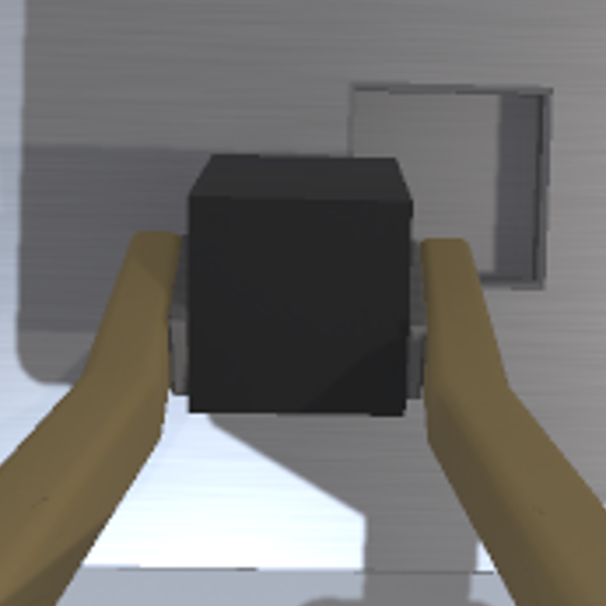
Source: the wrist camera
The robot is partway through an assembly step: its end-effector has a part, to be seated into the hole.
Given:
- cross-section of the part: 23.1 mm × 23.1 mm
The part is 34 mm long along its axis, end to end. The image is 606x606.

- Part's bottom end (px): (302, 246)
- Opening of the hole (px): (447, 187)
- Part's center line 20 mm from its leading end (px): (300, 279)
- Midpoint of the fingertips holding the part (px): (300, 270)
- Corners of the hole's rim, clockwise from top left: (355, 89), (545, 94), (538, 283), (350, 279)
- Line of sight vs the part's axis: 11°
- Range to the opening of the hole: 18.6 cm
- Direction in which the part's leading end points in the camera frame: [-0.03, -0.23, 0.97]
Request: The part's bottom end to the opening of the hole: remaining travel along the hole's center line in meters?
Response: Hard to tell from nearly end-on: roughly 0.0000 to 0.0130 m. A look from the side would help.
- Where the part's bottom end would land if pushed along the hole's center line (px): (303, 245)
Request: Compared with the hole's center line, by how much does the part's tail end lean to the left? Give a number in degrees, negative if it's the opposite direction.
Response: 0
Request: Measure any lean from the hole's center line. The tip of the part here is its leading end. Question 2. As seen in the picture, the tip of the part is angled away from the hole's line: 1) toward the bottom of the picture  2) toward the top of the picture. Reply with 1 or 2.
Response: 2
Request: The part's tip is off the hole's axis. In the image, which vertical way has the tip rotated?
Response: Up
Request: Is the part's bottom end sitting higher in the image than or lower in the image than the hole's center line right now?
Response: Lower
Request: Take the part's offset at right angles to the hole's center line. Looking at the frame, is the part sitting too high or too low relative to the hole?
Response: Too low
